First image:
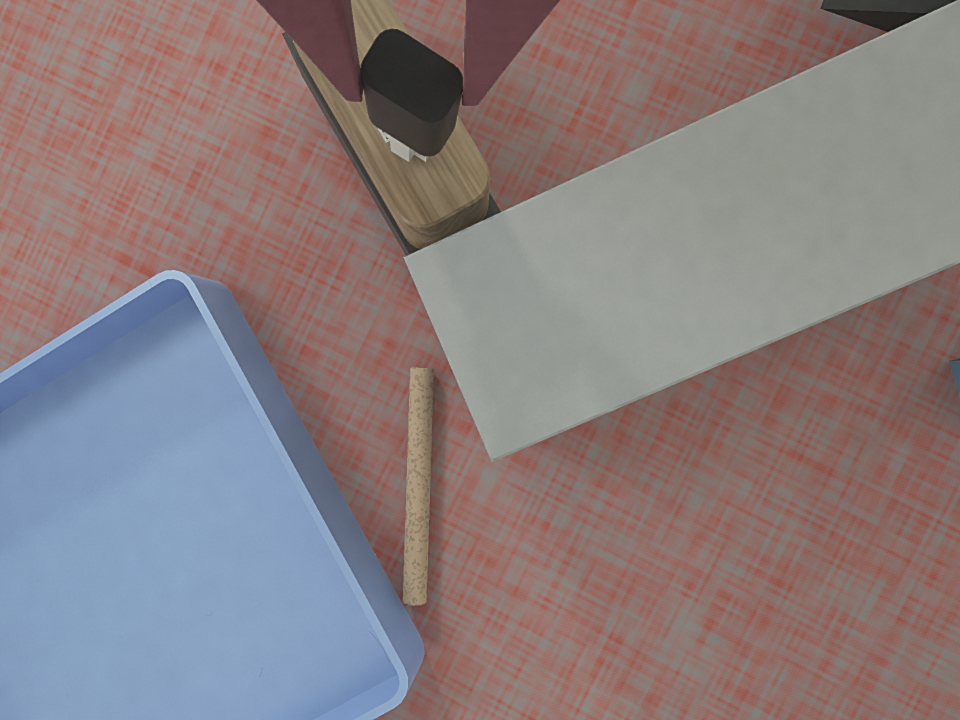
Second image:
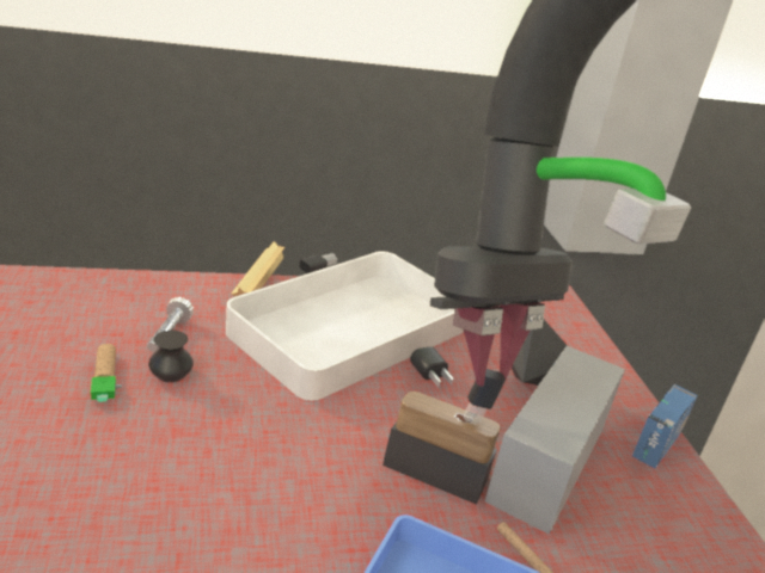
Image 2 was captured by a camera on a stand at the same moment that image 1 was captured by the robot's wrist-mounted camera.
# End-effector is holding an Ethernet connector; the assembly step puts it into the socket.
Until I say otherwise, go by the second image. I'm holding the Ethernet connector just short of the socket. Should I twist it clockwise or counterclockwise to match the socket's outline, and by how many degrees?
Clockwise, 29 degrees.

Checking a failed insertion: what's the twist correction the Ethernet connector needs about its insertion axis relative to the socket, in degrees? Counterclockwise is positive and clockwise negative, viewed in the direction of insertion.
-29°

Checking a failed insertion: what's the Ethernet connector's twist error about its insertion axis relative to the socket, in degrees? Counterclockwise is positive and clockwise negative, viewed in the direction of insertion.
29°

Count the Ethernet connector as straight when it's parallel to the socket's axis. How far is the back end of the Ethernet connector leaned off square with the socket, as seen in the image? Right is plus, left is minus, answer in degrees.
8°

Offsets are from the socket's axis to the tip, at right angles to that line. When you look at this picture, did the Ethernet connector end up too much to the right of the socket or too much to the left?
right

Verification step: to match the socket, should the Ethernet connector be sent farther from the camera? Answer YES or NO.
YES

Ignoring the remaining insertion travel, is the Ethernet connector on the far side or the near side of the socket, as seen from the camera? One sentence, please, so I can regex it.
It is on the near side.
